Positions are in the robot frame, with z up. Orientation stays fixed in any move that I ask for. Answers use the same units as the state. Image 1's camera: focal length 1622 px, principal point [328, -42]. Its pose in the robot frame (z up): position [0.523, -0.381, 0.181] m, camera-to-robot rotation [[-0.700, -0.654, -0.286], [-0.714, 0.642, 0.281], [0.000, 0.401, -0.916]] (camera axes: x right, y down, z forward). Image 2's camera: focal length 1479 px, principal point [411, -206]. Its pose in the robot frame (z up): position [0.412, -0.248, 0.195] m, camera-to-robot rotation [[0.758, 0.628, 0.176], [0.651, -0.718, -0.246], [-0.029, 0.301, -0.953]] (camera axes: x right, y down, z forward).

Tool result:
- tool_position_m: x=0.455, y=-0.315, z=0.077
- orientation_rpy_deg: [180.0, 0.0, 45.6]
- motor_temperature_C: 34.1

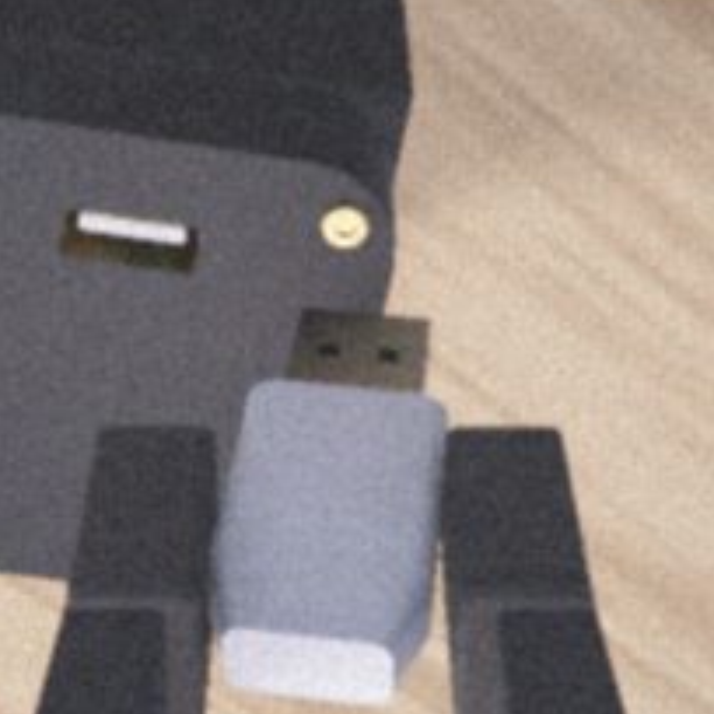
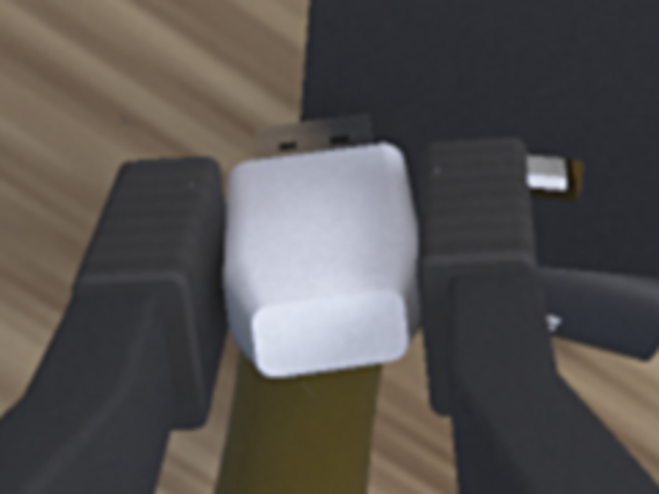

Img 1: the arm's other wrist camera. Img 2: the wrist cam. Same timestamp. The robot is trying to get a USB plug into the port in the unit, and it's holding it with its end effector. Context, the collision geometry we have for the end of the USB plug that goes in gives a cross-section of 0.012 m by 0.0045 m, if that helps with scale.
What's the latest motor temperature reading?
34.1 C

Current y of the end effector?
-0.315
